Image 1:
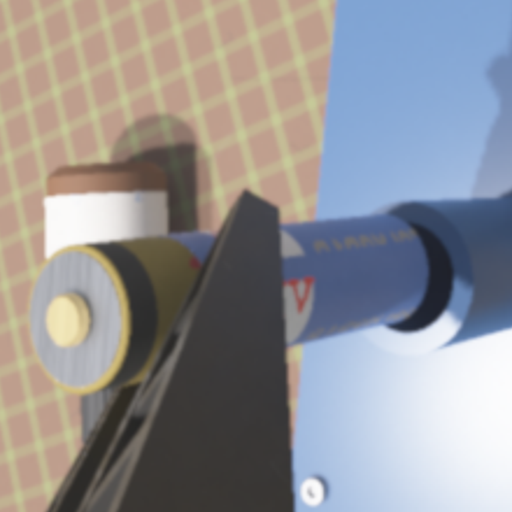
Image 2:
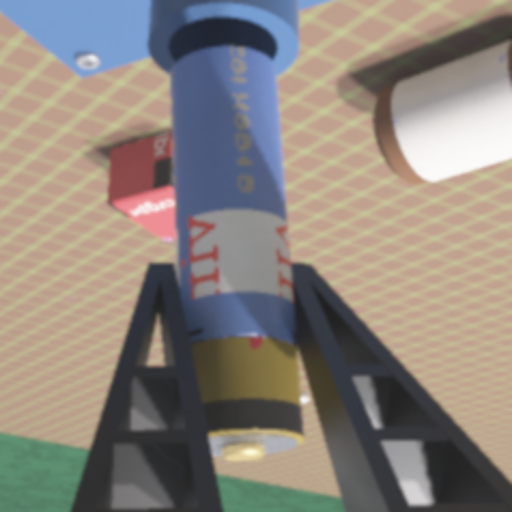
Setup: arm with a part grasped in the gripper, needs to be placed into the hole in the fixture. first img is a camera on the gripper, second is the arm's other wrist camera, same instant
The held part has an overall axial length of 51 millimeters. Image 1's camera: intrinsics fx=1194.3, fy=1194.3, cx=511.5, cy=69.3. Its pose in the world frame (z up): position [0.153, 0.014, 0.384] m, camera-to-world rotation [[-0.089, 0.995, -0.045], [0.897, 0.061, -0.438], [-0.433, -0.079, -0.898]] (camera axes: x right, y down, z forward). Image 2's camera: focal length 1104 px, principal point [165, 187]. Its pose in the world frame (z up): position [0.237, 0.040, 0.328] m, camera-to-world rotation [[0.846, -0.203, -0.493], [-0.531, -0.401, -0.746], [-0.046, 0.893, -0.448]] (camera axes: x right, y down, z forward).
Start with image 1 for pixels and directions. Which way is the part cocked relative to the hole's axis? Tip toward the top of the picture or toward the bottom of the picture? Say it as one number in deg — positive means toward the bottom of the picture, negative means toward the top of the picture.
-1
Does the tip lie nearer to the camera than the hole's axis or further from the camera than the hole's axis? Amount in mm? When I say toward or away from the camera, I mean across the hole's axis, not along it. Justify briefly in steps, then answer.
Image 1: tip at [384, 268], hole at [405, 277]
Image 2: tip at [222, 71], hole at [223, 48]
Let g be the gap along the axis, d the offset away from image 1's camera, and s the offset downward in image 1
s ≈ -1.6 mm
In image 1 it looks 2.6 mm out along the axis: 0.52 g + 0.86 d + 0.01 s = 2.6
In image 2 it looks 3.1 mm out along the axis: 0.83 g + 0.39 d - 0.39 s = 3.1
Solving: g = 2.2 mm, d = 1.7 mm
So: Further, 1.7 mm
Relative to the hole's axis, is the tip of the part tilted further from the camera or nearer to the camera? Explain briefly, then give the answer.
Tip at [384, 268]
50 mm back along its center line: [73, 319]
If it were straight, that would be at [104, 305]
The difference has a component of 33.3 px further from the camera
At about 7.91 px/mm, that's 33.3 / 7.91 = 4.2 mm
Its back end leans asin(4.2 / 50) = 5° that way, so its tip points nearer to the camera
So: Nearer
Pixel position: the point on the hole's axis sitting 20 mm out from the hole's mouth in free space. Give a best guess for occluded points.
[318, 290]
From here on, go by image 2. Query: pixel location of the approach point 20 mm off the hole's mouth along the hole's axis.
[219, 181]
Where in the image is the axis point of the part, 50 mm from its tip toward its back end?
[243, 445]
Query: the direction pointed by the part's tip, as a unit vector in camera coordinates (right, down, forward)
[-0.03, -0.91, 0.41]
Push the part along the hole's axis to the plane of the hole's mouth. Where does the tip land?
[223, 57]
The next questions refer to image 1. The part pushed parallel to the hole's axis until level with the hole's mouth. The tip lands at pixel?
[393, 267]
